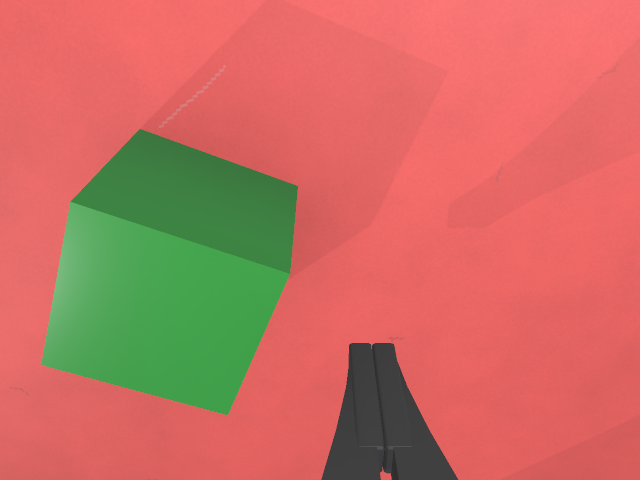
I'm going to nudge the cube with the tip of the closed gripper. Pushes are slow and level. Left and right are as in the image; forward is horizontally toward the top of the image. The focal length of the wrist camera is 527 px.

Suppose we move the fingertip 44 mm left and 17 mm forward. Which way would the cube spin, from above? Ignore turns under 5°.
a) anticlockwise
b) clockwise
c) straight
c

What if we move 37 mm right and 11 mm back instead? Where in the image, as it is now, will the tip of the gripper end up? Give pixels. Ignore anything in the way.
(502, 383)

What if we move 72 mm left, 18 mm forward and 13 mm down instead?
(108, 270)
